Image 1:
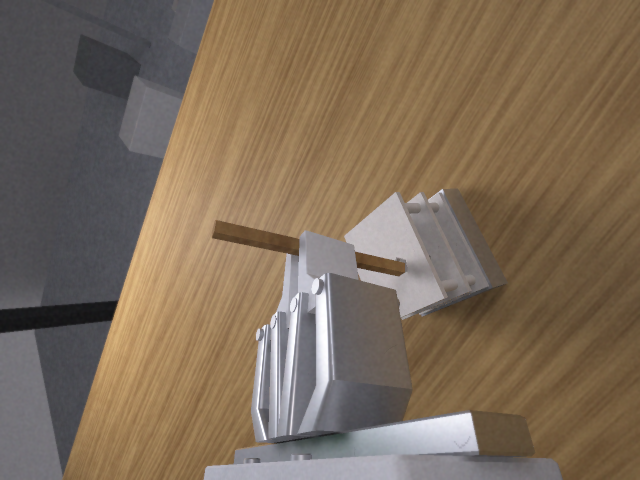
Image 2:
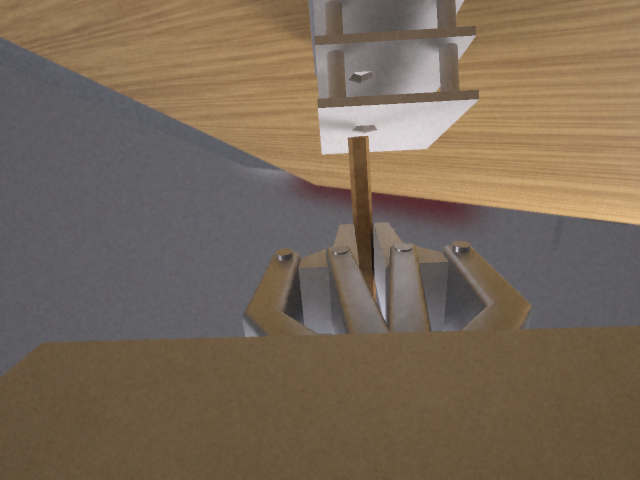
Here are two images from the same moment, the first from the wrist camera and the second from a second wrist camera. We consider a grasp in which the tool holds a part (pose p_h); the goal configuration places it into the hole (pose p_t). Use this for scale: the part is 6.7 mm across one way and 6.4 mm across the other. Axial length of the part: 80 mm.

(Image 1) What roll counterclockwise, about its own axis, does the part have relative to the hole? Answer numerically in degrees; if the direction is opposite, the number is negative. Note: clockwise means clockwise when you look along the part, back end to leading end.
2

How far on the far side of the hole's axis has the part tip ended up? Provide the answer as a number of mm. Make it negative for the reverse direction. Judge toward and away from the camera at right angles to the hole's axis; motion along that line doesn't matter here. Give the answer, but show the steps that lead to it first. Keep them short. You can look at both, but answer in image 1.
Image 1: leading end at [401, 268], hole at [400, 266]
Image 2: leading end at [358, 136], hole at [364, 129]
Let g be the gap along the axis, d the offset away from image 1's camera, and s the offset downward in image 1
s ≈ 1.0 mm
In image 1 it looks -0.1 mm out along the axis: 0.68 g + 0.74 d = -0.1
In image 2 it looks -2.1 mm across the axis (right is positive): 0.92 d + 0.38 s = -2.1
Solving: g = 2.8 mm, d = -2.7 mm
Final answer: -2.7

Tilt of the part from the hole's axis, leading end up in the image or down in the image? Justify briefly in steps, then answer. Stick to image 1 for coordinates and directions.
Leading end at [401, 268]
50 mm back along its center line: [295, 245]
If it were straight, that would be at [304, 285]
The difference has a component of 41.7 px up in the image
At about 2.74 px/mm, that's 41.7 / 2.74 = 15.2 mm
Its back end leans asin(15.2 / 50) = 18° that way, so its leading end points down in the image
Final answer: down

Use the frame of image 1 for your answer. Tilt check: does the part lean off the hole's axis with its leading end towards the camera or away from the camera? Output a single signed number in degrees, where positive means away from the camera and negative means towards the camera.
-8
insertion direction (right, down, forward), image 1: [0.82, -0.07, 0.57]
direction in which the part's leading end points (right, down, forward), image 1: [0.89, 0.21, 0.40]
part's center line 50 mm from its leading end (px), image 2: [366, 279]
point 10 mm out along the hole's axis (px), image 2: [366, 160]
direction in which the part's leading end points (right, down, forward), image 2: [-0.09, -0.94, -0.32]
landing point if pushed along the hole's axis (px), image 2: [357, 127]
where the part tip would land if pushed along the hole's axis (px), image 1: [405, 267]

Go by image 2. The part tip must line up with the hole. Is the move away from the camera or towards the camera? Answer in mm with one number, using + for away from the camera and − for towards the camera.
2.0
